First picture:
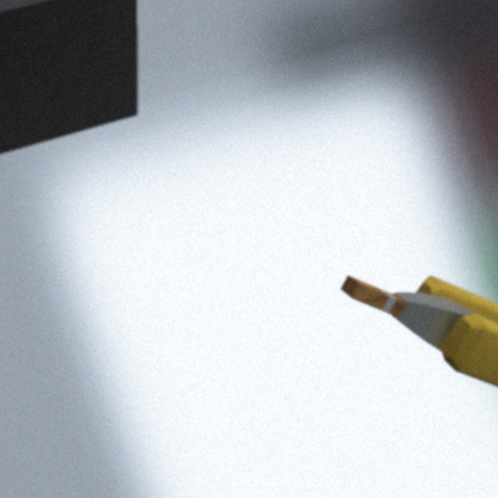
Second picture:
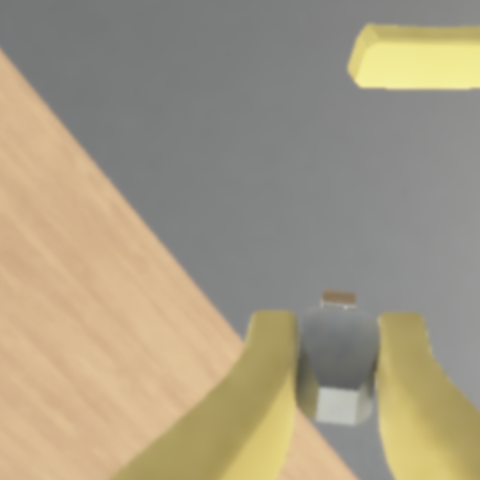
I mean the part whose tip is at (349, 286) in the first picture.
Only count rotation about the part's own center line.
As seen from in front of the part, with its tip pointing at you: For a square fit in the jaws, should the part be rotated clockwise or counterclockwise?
clockwise
